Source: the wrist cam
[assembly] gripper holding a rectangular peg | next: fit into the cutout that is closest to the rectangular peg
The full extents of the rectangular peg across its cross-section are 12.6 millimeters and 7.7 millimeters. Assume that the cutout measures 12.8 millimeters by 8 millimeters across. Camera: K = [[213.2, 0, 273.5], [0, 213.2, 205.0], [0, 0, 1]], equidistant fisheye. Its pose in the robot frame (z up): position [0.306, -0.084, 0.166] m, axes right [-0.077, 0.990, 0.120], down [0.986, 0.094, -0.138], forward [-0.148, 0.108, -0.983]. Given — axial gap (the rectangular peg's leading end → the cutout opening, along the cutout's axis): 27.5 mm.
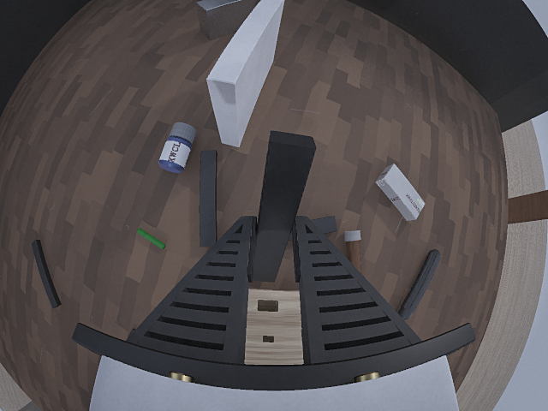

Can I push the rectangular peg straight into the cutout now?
Not yet. Tilt the rectangular peg's rear end 5° away from the camera, pivoting on its tip. Shift the rectangular peg 6.7 mm right and 3.8 mm towards the camera. Then slide it straight in.

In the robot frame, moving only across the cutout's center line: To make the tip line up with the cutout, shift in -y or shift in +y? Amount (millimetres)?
+y, 5.8 mm

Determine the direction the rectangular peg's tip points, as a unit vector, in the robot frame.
[0.62, 0.00, -0.78]

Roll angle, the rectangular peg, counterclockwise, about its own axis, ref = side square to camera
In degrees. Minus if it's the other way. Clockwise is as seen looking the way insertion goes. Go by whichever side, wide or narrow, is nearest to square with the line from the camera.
8

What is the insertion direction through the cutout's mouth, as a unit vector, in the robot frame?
[0.69, 0.00, -0.72]

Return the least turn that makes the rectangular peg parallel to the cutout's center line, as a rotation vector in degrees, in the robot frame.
[0, -5, 0]
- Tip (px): (263, 275)
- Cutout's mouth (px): (267, 305)
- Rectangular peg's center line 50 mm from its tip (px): (278, 206)
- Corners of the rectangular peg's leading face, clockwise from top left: (251, 267), (275, 269), (274, 282), (250, 280)
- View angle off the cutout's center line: 26°
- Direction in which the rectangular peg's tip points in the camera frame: [-0.14, 0.72, 0.68]
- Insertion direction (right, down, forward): [-0.14, 0.78, 0.61]
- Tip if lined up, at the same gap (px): (274, 283)
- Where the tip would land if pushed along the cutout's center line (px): (258, 298)
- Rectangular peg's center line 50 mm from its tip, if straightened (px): (277, 198)
